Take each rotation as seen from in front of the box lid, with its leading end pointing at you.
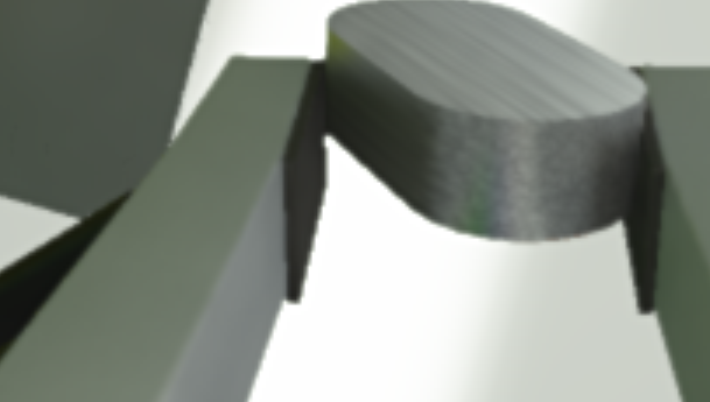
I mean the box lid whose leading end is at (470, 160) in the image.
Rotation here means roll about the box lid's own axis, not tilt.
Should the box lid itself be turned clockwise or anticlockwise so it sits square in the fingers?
Anticlockwise
